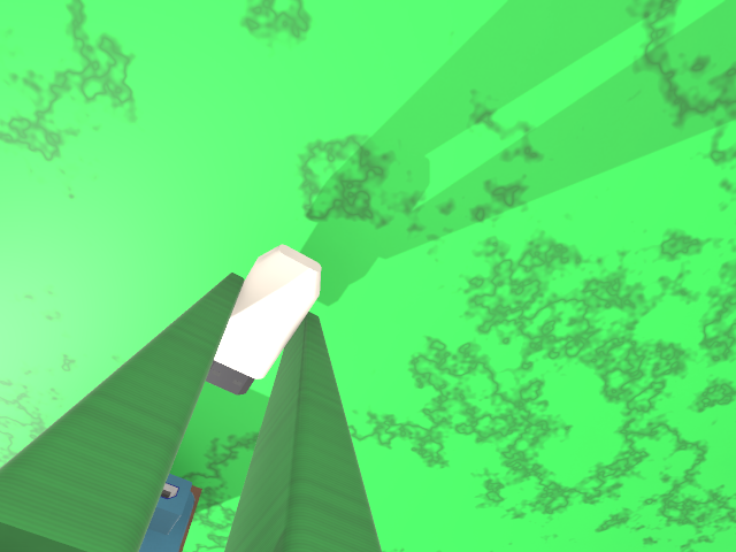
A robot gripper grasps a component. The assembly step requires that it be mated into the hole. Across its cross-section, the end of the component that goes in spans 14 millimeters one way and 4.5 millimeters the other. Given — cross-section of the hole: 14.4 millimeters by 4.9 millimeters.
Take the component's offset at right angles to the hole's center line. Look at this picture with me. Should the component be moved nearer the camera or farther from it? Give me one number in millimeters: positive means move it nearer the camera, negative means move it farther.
-3.1 mm
